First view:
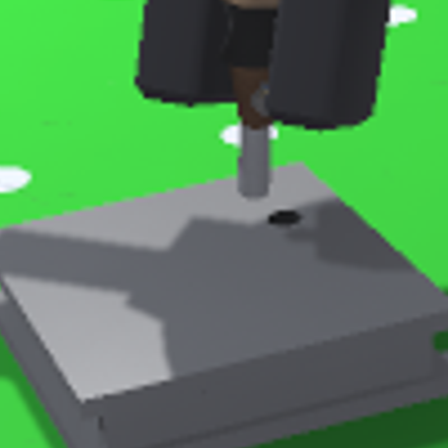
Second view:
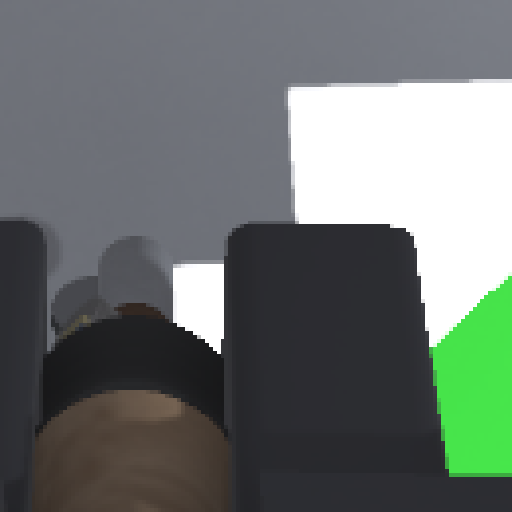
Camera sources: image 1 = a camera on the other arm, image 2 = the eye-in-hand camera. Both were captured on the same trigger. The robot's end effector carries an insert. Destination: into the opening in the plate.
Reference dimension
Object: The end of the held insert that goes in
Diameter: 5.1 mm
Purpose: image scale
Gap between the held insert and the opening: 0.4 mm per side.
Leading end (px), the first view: [253, 192]
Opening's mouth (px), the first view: [284, 218]
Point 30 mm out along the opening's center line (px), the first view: [276, 40]
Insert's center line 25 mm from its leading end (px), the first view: [258, 40]
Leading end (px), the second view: [135, 270]
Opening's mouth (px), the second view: [91, 314]
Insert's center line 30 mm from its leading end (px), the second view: [132, 473]
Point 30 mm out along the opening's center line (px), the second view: [111, 489]
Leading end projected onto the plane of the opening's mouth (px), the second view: [130, 240]
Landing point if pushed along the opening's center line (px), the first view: [255, 230]

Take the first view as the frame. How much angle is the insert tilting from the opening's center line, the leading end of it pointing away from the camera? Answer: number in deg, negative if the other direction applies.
-1

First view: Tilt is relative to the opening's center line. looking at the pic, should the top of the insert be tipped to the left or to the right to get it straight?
left

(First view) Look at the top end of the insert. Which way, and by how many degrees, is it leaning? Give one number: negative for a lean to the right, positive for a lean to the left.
-5°

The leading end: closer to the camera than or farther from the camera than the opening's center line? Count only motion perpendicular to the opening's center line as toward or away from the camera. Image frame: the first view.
Closer

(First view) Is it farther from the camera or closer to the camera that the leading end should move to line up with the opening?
Farther

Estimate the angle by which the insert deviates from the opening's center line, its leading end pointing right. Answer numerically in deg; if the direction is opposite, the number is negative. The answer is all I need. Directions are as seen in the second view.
4
